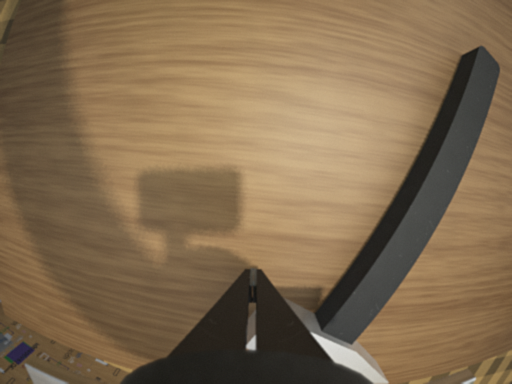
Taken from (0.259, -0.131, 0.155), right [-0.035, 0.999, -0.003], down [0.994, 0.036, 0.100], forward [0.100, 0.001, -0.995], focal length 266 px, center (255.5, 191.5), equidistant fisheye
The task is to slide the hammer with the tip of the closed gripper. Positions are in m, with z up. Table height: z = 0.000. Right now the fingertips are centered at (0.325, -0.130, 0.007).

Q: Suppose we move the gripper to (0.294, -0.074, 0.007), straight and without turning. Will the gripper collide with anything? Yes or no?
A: No

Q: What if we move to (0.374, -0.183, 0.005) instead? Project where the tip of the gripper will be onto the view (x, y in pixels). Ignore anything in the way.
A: (175, 332)

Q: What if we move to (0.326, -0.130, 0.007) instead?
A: (253, 278)
